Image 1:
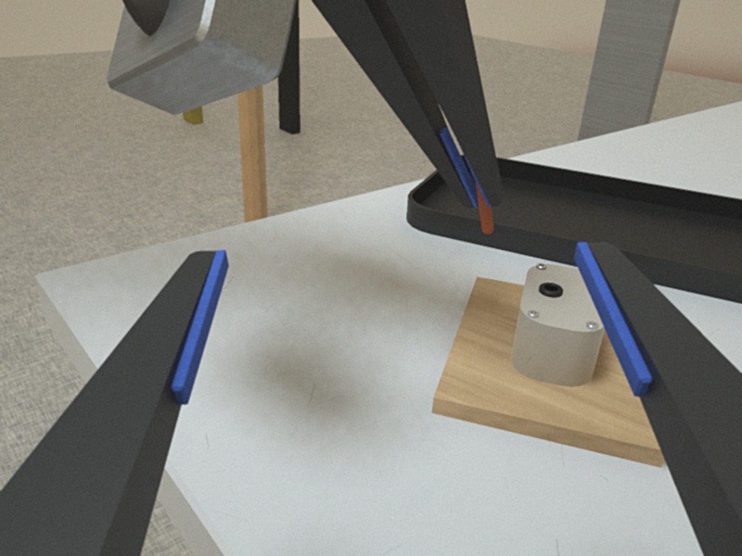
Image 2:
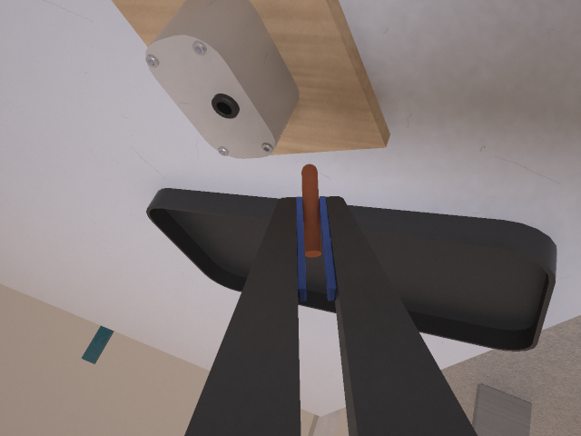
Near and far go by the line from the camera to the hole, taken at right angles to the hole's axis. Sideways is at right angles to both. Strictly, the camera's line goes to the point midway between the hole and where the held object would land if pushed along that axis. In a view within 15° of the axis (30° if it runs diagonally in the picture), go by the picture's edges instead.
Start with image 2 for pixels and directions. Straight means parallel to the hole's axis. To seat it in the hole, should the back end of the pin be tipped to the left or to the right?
left

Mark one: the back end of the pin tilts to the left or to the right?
right

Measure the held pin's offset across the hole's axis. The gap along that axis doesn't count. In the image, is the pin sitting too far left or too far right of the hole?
Right

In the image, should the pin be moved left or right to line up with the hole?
Left

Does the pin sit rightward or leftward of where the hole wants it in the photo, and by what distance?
Rightward, 33.1 mm
